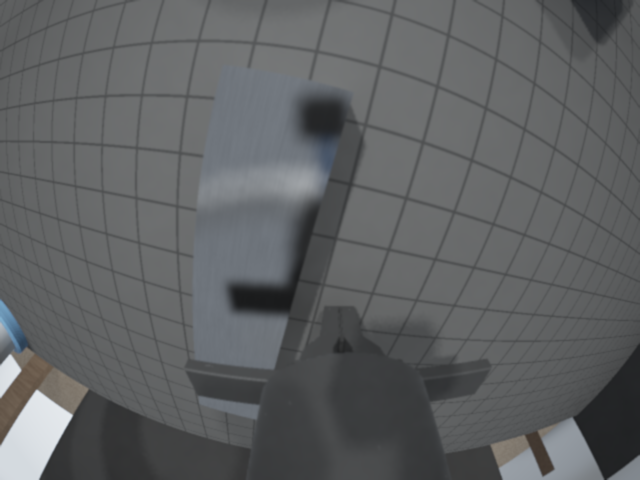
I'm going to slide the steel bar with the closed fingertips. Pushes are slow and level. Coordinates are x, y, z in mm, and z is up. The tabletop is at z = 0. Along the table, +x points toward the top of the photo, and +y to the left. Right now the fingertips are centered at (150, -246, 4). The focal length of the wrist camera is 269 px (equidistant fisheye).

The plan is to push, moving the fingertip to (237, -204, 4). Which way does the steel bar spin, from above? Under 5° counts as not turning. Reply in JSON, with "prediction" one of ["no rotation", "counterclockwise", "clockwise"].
{"prediction": "counterclockwise"}

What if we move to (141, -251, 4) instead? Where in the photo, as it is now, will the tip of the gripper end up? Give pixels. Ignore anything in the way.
(347, 330)

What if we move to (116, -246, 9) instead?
(336, 367)
